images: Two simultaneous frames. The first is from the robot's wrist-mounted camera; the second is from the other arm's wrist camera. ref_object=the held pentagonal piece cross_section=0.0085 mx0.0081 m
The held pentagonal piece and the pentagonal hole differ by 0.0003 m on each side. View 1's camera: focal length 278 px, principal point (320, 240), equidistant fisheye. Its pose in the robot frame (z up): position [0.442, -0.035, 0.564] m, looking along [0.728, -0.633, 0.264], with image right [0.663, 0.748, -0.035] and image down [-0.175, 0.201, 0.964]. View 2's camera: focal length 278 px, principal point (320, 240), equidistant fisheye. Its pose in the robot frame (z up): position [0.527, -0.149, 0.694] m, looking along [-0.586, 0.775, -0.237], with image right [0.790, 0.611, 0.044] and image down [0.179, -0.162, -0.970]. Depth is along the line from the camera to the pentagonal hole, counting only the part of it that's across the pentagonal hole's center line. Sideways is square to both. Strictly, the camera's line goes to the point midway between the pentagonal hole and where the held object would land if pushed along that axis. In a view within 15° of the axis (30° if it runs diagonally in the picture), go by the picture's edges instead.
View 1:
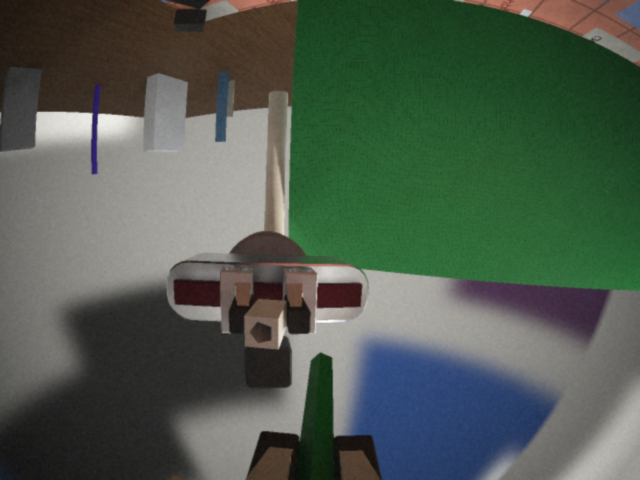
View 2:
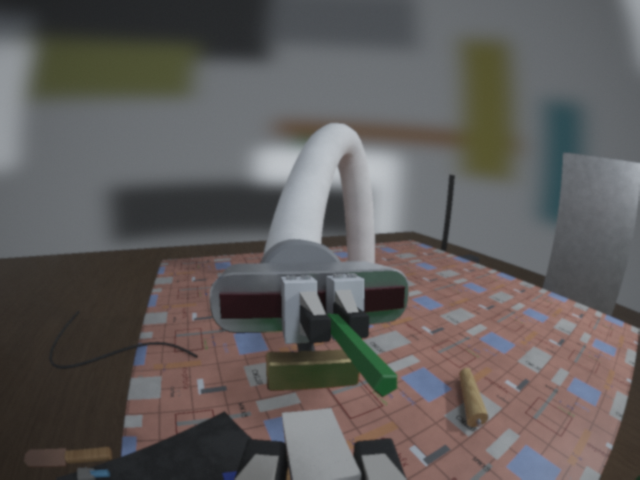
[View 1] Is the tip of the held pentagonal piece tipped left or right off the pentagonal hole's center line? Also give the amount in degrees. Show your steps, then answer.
Tip at (322, 361)
50 mm back along its center line: (316, 456)
If it were straight, that would be at (323, 453)
The difference has a component of 5.2 px left
At about 4.2 px/mm, that's 5.2 / 4.2 = 1.2 mm
Its rear end leans asin(1.2 / 50) = 1° that way, so its tip points right
So: Right, 1°

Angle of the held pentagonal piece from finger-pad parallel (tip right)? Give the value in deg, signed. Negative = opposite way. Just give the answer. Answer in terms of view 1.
+1

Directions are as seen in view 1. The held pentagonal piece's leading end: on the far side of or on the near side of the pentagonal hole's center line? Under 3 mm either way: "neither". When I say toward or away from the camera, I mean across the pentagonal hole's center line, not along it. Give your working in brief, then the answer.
Tip at (322, 361), pentagonal hole at (261, 333)
Gap along the axis ≈ 1.2 mm
Pushed straight in, it lands at (322, 359)
Its miss has a component of 12.2 px to the far side
Scale that way ≈ 2.26 px/mm
Offset = 12.2 / 2.26 = 5.4 mm
So: Far side

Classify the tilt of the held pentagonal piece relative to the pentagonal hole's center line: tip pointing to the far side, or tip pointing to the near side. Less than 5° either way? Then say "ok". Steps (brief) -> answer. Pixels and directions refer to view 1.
Tip at (322, 361)
50 mm back along its center line: (316, 456)
If it were straight, that would be at (323, 453)
The difference has a component of 4.5 px to the far side
At about 2.74 px/mm, that's 4.5 / 2.74 = 1.6 mm
Its rear end leans asin(1.6 / 50) = 2° that way, so its tip points to the near side
So: ok

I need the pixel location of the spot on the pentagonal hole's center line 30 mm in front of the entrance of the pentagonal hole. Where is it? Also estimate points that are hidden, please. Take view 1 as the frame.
(241, 369)

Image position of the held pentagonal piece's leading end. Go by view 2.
(387, 386)

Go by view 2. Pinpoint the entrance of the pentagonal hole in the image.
(307, 428)

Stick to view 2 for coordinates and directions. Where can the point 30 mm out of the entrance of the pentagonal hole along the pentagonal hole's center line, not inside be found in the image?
(294, 379)

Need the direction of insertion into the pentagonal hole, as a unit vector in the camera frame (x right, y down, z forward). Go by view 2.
[0.20, 0.02, -0.98]

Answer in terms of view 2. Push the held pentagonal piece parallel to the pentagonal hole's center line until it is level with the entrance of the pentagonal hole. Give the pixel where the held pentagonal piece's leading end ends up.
(389, 388)
